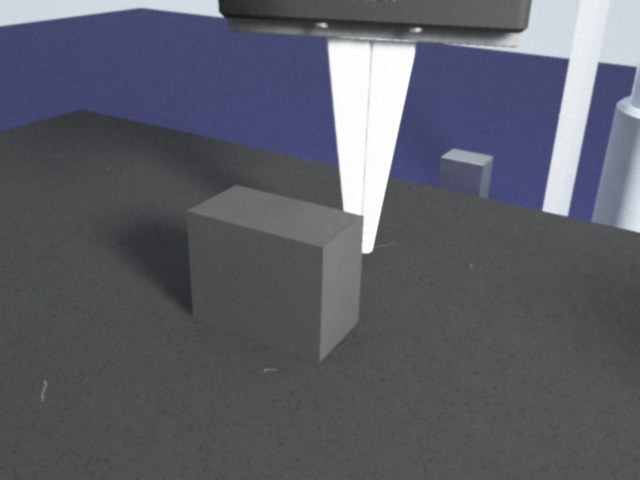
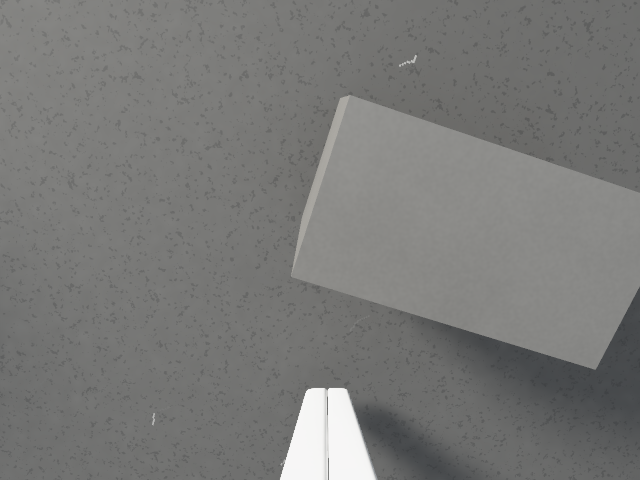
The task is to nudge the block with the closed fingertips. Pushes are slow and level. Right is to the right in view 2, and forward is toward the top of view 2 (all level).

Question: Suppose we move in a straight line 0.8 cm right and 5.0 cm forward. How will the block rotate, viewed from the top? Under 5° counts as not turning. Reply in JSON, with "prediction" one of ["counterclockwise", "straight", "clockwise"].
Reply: {"prediction": "clockwise"}

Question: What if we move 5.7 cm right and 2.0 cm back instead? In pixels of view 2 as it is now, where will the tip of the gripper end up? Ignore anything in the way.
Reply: (535, 459)
